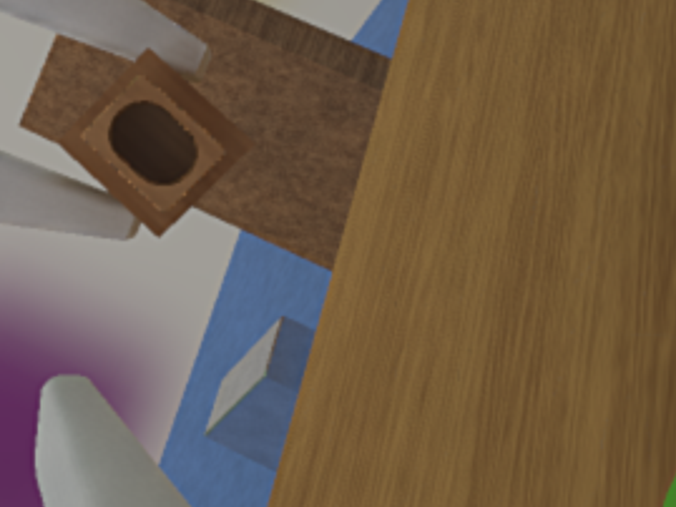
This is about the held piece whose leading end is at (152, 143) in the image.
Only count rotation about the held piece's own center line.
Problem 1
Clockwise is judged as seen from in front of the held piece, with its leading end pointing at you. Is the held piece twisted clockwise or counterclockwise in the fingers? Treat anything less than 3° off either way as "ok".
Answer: Clockwise
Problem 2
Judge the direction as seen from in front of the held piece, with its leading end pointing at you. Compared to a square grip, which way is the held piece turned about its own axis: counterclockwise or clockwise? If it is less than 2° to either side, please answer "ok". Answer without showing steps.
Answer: Clockwise
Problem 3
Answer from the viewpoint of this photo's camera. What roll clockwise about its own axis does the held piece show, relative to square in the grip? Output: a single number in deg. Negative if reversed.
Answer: 21.9
